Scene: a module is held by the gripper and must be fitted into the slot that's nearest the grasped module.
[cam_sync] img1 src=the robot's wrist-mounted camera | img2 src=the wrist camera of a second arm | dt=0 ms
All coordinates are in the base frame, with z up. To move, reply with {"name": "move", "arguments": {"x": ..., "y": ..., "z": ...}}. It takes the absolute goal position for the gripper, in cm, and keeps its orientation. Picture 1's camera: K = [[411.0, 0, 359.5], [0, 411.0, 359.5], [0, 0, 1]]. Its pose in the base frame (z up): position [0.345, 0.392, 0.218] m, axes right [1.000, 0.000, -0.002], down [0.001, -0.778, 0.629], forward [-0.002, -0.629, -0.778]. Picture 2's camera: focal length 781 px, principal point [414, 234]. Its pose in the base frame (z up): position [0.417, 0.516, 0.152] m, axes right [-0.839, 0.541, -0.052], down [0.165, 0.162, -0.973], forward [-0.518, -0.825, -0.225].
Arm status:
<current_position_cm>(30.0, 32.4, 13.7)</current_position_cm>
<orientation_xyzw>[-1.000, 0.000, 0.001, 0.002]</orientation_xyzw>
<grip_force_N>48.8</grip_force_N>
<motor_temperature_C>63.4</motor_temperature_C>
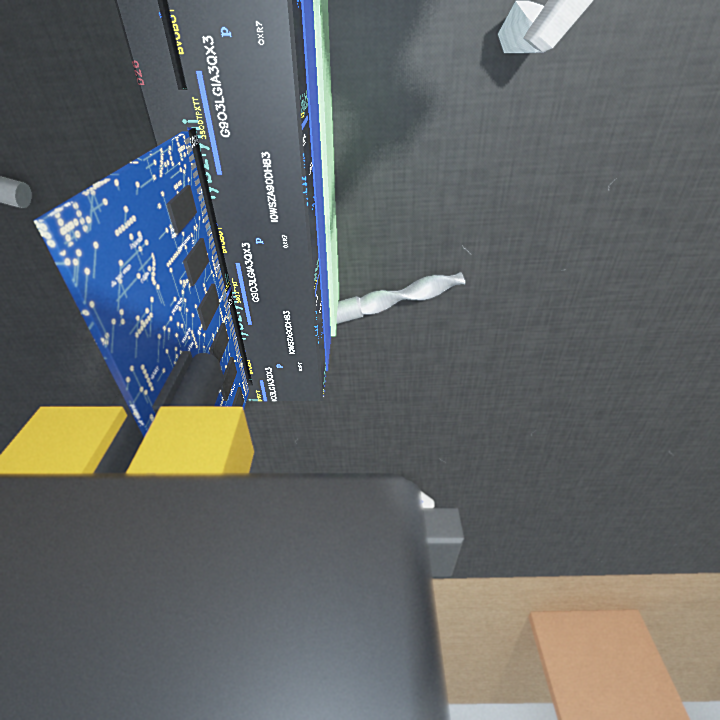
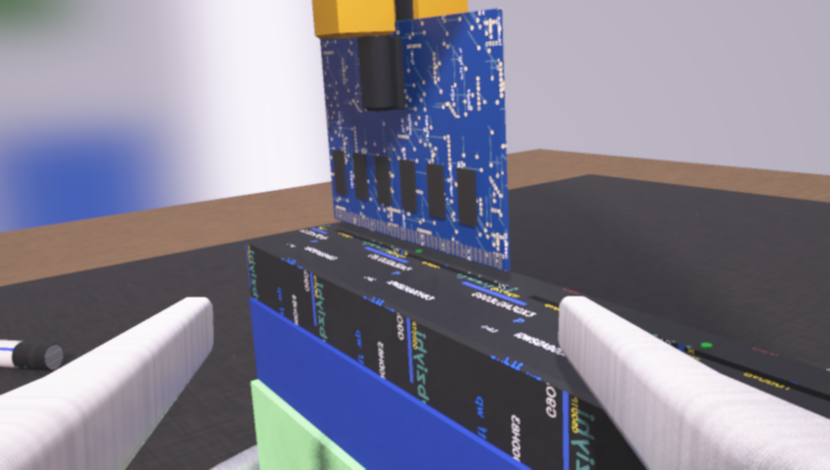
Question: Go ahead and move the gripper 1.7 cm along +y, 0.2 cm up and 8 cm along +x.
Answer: {"name": "move", "arguments": {"x": 38.0, "y": 34.1, "z": 13.9}}

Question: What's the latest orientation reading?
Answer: [-1.000, 0.000, 0.001, 0.002]
